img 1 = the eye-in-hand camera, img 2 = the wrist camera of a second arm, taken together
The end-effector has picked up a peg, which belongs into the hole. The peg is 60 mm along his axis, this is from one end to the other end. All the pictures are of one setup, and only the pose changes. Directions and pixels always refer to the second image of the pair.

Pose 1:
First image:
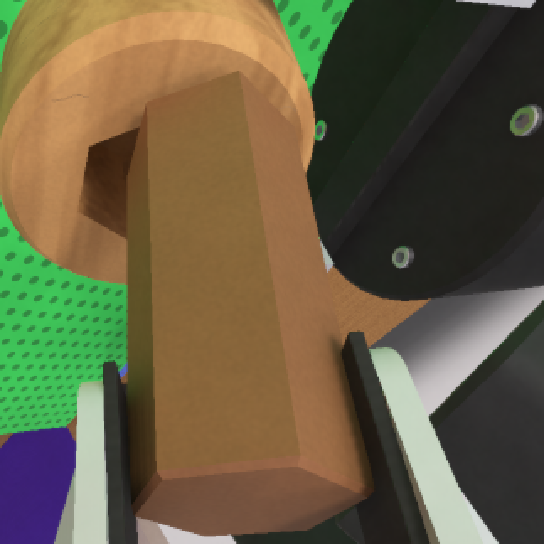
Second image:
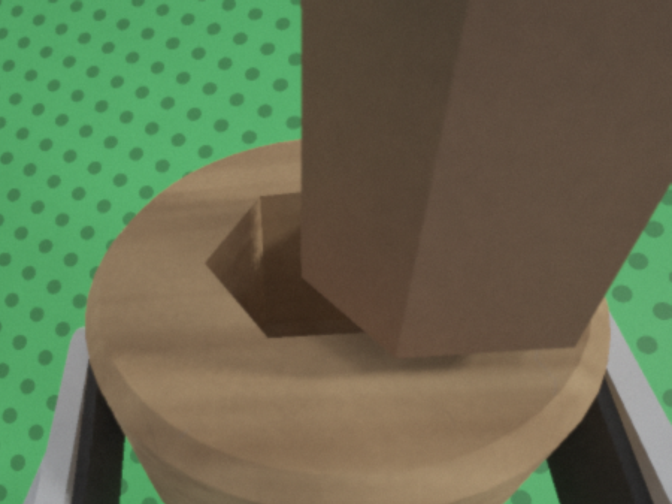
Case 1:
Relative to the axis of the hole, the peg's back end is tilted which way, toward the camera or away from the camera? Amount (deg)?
4° away

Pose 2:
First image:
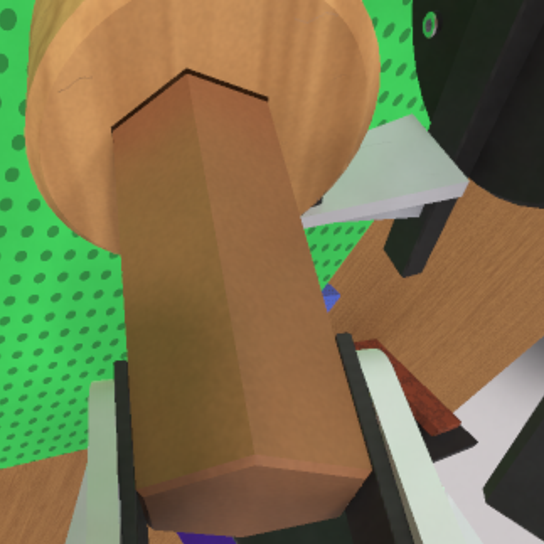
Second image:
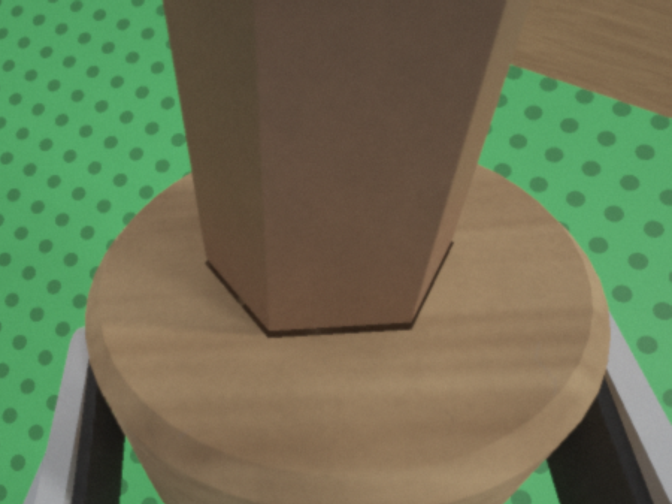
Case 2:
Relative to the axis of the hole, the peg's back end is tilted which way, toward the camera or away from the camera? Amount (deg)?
0°
